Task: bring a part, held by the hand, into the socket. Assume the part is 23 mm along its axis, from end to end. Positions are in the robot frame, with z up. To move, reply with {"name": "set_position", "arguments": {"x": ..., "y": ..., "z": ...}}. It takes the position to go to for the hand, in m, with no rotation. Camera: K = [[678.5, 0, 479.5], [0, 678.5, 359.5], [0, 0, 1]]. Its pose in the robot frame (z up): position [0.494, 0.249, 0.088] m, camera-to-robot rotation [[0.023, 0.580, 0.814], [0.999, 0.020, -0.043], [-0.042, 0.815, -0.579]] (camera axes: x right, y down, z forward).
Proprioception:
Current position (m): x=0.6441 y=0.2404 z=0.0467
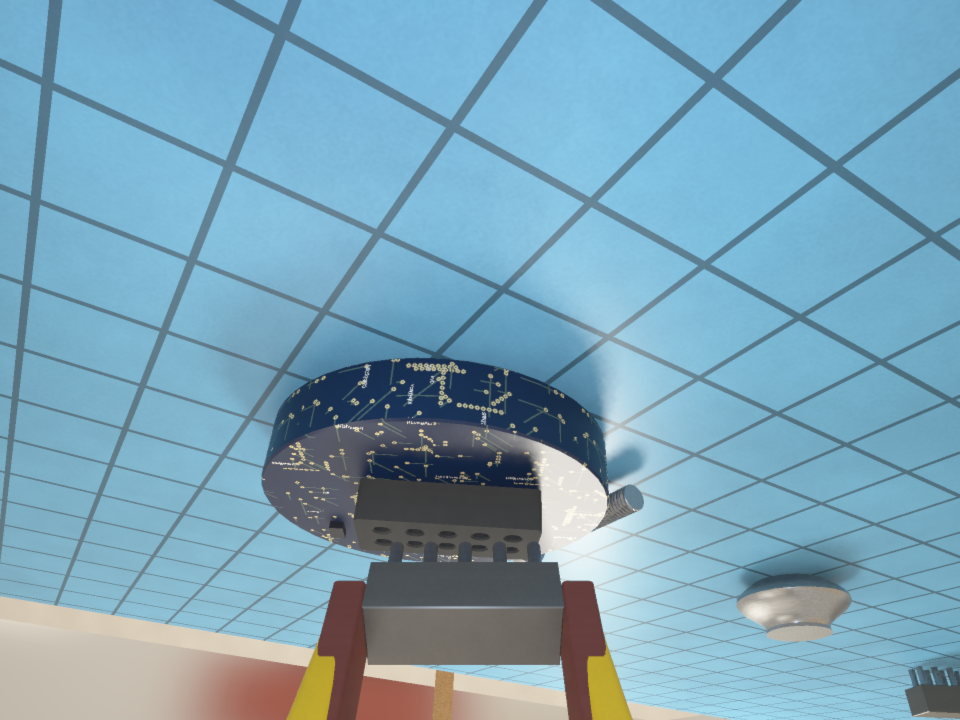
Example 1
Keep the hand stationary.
{"name": "set_position", "arguments": {"x": 0.6441, "y": 0.2404, "z": 0.0467}}
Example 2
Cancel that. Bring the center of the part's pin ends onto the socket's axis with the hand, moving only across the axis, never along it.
{"name": "set_position", "arguments": {"x": 0.6486, "y": 0.2353, "z": 0.0467}}
